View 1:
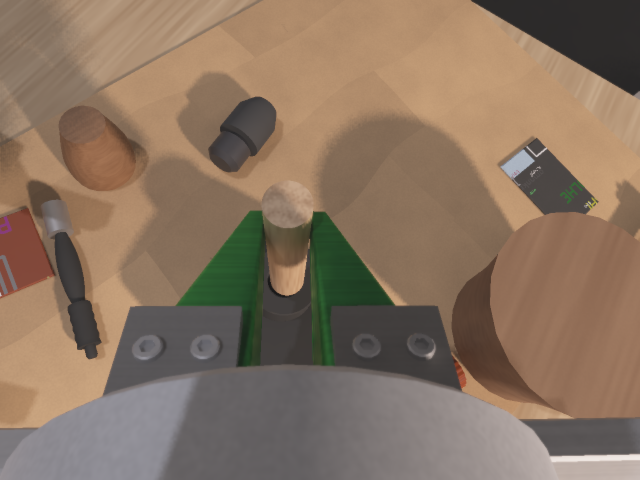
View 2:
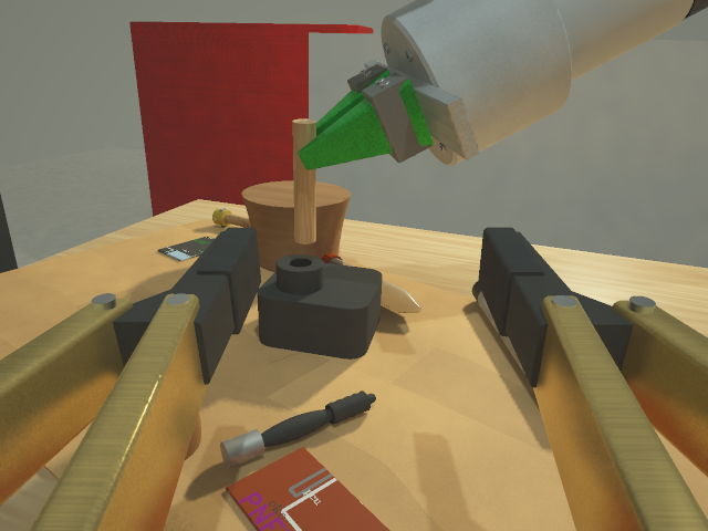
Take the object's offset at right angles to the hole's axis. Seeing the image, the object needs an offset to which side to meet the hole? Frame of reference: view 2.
The left

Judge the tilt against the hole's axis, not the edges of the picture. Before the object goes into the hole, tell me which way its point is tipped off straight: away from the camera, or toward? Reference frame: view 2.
Away

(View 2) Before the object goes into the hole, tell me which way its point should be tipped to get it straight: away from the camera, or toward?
Toward

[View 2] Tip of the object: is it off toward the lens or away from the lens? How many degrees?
Away from the lens, 5°
